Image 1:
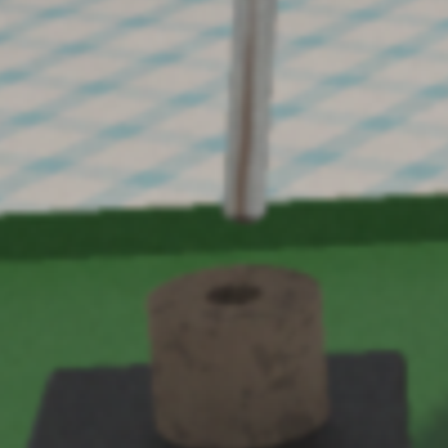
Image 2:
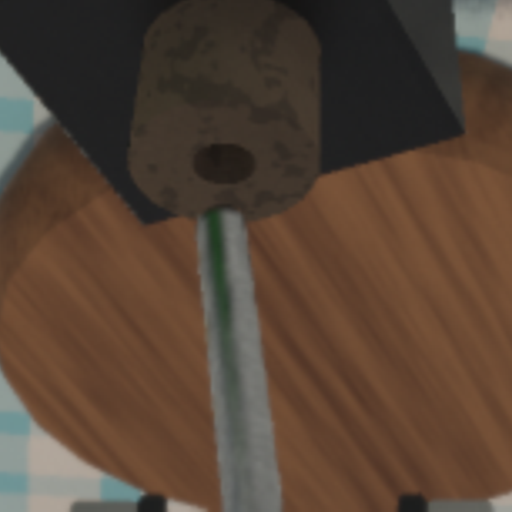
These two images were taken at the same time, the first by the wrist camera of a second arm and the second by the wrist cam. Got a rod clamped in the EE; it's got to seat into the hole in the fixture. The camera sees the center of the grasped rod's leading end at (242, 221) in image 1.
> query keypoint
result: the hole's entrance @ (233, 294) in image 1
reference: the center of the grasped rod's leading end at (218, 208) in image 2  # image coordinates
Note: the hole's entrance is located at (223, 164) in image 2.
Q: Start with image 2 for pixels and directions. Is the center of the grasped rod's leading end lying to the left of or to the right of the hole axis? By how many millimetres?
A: 0.2 mm left
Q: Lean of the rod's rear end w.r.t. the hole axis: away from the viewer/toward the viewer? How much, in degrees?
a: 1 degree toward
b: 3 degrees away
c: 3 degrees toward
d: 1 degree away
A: b
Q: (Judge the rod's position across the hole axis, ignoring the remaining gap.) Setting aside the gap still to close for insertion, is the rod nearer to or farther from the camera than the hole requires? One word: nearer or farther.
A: nearer
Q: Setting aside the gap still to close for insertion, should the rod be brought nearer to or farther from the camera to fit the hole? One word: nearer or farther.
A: farther
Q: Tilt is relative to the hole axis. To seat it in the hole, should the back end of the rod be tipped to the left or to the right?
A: left
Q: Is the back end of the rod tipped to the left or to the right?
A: right
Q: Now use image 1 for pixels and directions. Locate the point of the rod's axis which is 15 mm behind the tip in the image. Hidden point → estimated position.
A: (250, 94)
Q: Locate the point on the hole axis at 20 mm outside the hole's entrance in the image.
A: (221, 117)
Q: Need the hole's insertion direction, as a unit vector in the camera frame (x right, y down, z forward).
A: [0.04, 0.97, 0.25]
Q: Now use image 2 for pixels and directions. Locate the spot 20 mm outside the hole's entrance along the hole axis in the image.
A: (209, 356)
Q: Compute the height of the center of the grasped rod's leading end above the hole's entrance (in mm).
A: 7.3
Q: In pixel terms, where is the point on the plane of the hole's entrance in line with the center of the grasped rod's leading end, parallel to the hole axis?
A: (223, 143)
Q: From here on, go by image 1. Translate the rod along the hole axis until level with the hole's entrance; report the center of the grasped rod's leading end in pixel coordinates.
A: (247, 285)
